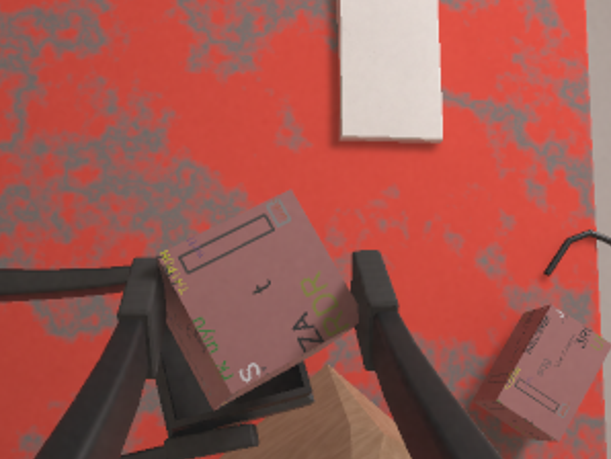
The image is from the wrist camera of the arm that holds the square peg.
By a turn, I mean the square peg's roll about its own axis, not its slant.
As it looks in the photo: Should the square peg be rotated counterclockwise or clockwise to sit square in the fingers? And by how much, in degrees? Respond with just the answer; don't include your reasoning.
clockwise, 27 degrees

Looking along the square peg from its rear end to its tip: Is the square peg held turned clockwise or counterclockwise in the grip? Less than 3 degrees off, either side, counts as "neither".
counterclockwise

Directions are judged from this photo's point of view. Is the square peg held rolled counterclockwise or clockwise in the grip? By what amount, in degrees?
counterclockwise, 27 degrees

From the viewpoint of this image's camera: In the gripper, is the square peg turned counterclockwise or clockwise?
counterclockwise
